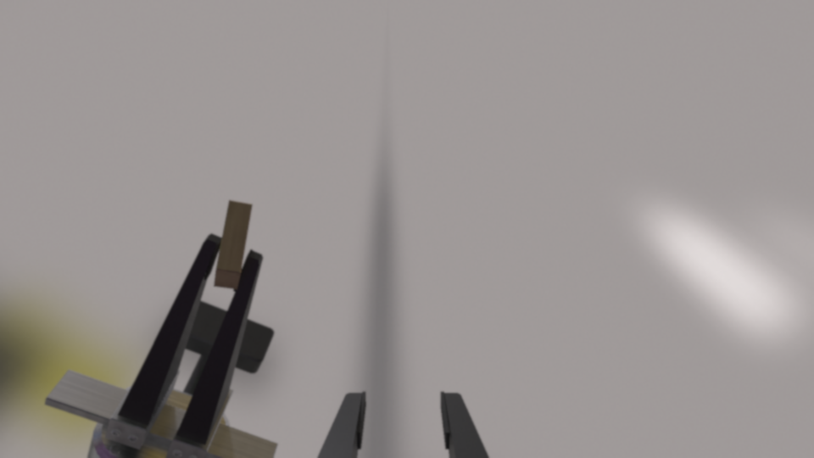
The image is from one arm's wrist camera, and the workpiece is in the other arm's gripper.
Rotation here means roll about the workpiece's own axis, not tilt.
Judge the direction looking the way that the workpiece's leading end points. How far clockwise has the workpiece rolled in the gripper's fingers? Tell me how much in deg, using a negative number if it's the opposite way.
15
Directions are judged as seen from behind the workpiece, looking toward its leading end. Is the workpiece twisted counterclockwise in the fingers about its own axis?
no
